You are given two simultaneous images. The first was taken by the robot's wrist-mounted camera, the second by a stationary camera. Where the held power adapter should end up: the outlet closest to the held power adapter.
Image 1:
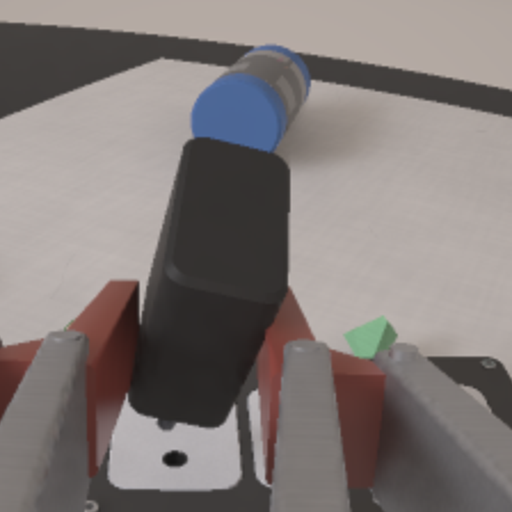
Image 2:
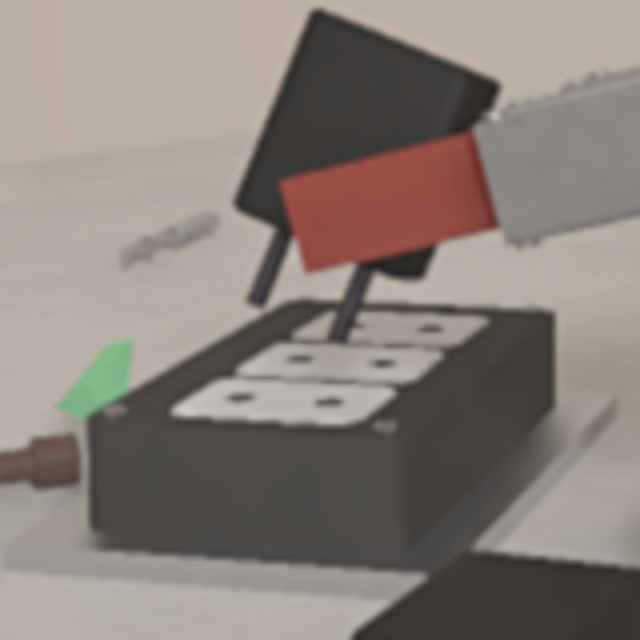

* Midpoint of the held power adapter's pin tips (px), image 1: [170, 390]
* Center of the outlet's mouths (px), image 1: [175, 434]
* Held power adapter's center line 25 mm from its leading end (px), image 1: [192, 327]
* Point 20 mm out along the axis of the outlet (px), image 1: [175, 369]
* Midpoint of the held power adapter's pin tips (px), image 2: [294, 324]
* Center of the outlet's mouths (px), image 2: [285, 400]
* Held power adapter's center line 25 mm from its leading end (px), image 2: [341, 209]
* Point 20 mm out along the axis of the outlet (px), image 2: [283, 302]
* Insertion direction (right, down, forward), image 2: [0.01, 1.00, 0.09]
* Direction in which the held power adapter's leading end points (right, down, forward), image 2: [-0.38, 0.93, -0.01]
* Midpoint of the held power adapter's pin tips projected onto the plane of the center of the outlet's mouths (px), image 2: [296, 402]
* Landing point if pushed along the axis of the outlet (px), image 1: [170, 441]
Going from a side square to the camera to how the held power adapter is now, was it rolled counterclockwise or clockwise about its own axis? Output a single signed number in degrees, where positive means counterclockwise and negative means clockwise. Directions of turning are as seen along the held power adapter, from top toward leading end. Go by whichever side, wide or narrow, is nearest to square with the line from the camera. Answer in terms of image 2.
-20
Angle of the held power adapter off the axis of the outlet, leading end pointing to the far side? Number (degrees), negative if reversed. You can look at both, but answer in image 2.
-4
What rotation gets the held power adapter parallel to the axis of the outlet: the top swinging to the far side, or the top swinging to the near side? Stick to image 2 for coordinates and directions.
Near side
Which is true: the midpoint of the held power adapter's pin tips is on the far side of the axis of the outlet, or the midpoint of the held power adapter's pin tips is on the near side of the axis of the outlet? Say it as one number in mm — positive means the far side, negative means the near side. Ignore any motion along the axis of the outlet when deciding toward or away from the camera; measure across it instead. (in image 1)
-3
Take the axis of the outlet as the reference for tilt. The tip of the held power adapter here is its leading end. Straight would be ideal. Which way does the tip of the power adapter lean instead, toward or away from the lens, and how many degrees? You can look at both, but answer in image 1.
Away from the lens, 21°
